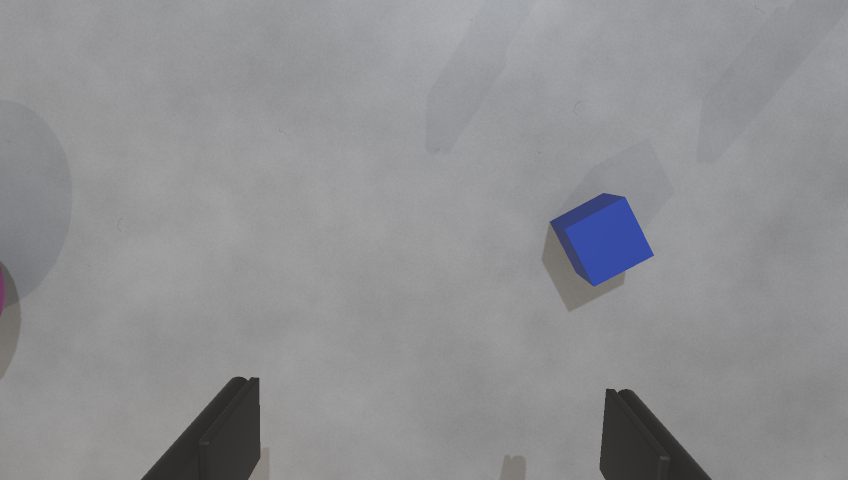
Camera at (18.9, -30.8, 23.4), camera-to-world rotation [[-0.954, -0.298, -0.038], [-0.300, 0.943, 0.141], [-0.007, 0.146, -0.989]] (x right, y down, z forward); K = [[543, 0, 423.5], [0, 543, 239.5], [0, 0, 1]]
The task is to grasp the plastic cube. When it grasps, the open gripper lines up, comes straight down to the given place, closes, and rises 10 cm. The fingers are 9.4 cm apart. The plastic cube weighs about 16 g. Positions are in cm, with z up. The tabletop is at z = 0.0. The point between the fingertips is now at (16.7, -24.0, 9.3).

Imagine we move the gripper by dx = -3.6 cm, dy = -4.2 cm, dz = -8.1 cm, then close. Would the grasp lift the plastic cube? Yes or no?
Yes

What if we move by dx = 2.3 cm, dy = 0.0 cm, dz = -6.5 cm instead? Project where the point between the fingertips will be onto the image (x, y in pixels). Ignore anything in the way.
(373, 326)

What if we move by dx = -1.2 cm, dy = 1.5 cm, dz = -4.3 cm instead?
(451, 412)

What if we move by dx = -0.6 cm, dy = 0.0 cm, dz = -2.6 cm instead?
(447, 390)

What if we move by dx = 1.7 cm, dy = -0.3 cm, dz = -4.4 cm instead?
(386, 342)

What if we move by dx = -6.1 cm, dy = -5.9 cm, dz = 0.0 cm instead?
(720, 289)

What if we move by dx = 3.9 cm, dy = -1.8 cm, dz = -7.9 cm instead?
(352, 264)
